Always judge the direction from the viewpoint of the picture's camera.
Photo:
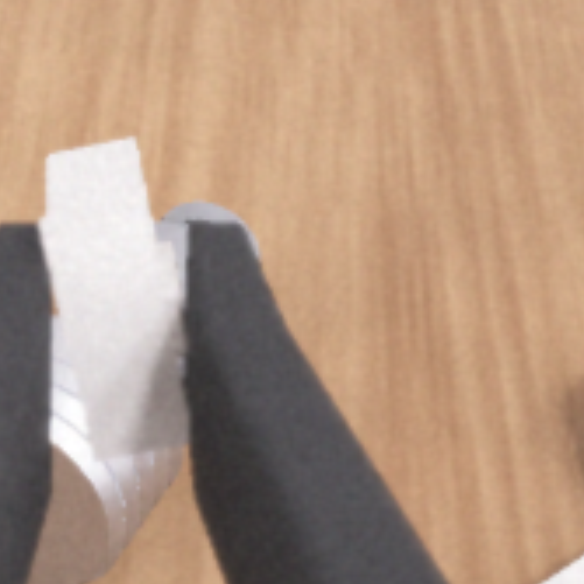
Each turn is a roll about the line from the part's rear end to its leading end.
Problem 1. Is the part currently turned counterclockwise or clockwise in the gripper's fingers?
Counterclockwise
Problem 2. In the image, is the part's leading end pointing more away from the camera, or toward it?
Away
